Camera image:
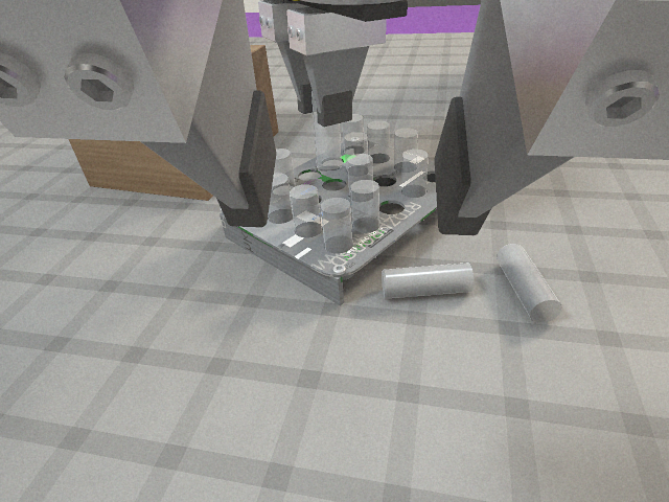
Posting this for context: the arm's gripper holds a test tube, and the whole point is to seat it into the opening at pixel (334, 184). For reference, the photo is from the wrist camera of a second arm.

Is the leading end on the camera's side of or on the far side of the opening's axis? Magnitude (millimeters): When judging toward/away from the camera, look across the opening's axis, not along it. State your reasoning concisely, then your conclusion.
Leading end at (329, 168), opening at (334, 184)
Gap along the axis ≈ 16.8 mm
Pushed straight in, it lands at (331, 193)
Its miss has a component of 8.4 px towards the camera
Scale that way ≈ 0.81 px/mm
Offset = 8.4 / 0.81 = 10.4 mm
Answer: camera's side, 10.4 mm

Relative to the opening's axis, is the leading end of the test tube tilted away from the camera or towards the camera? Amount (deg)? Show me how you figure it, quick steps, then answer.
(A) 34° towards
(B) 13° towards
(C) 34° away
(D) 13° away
Leading end at (329, 168)
20 mm back along its center line: (327, 133)
If it were straight, that would be at (326, 136)
The difference has a component of 3.2 px away from the camera
At about 0.71 px/mm, that's 3.2 / 0.71 = 4.5 mm
Its upper end leans asin(4.5 / 20) = 13° that way, so its leading end points towards the camera
Answer: B

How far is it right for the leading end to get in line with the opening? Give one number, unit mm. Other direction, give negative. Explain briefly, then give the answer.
Leading end at (329, 168), opening at (334, 184)
Gap along the axis ≈ 16.8 mm
Pushed straight in, it lands at (331, 193)
Its miss has a component of 3.6 px left
Scale that way ≈ 1.62 px/mm
Offset = 3.6 / 1.62 = 2.2 mm
Answer: 2.2
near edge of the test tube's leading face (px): (329, 171)
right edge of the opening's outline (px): (346, 183)
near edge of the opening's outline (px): (334, 190)
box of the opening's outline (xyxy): [322, 178, 346, 190]
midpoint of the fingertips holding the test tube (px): (324, 115)
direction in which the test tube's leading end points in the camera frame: [0.05, 0.91, 0.40]
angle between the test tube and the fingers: 12°
